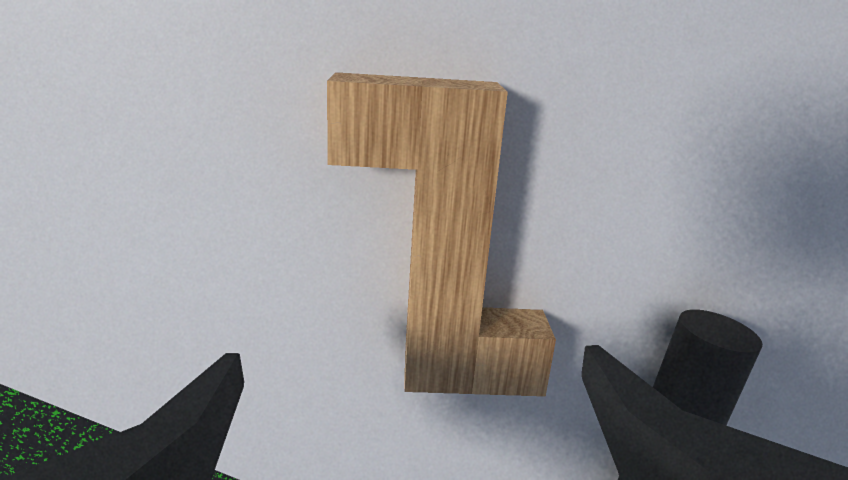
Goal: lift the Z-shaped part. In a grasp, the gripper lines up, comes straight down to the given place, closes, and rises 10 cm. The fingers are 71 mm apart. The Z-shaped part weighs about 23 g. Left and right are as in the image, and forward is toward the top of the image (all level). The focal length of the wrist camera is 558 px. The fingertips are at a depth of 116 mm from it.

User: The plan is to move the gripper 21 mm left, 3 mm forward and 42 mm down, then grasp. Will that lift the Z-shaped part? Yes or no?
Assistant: No

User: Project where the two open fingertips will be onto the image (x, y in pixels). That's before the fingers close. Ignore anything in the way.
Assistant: [206, 267] and [466, 262]

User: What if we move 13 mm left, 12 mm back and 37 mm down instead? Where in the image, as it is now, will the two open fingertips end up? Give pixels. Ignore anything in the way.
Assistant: [238, 323] and [494, 318]

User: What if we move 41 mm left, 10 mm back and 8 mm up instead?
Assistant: [27, 437] and [384, 428]
